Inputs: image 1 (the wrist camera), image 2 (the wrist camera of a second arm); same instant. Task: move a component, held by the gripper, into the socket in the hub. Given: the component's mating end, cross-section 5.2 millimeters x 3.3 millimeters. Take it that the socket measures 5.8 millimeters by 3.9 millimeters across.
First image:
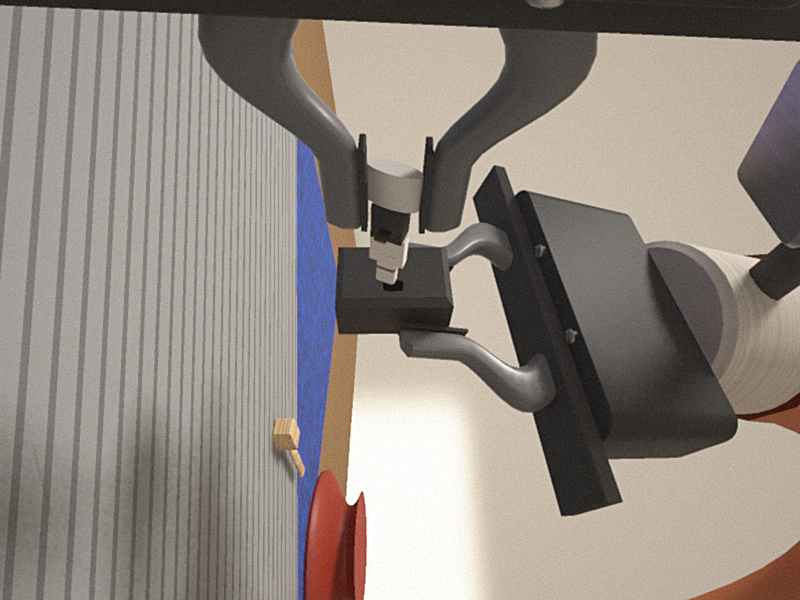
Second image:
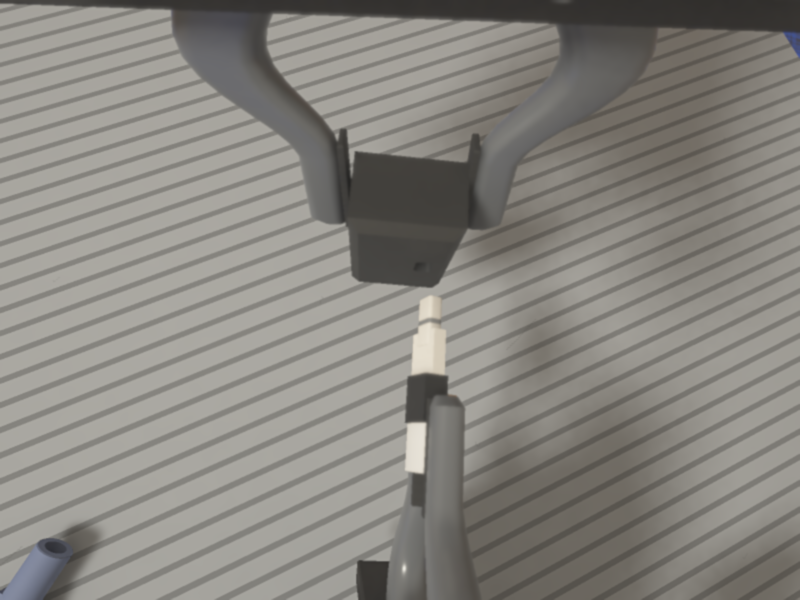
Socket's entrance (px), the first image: [393, 285]
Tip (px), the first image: [386, 277]
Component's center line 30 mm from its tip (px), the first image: [392, 191]
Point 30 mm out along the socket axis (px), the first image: [396, 207]
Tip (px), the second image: [430, 299]
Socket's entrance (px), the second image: [423, 267]
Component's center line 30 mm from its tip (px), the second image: [424, 439]
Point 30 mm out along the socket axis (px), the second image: [415, 405]
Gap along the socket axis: 7 mm
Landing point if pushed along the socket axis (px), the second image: [432, 271]
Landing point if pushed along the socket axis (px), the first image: [386, 292]
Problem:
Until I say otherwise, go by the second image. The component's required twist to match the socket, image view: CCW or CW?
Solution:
CCW
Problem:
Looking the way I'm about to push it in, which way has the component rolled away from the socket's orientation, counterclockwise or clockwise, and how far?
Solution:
Clockwise, 22.7°.
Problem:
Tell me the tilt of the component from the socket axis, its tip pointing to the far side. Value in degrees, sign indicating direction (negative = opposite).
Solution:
1.9
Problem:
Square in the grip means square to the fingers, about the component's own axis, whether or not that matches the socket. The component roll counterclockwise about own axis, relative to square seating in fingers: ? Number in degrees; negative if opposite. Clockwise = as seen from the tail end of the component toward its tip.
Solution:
-19.9
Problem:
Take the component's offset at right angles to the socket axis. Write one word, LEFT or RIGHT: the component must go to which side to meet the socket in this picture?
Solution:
LEFT
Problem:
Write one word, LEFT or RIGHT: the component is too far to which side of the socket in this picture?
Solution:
RIGHT
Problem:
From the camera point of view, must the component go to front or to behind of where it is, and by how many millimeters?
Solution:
To front, 2 mm
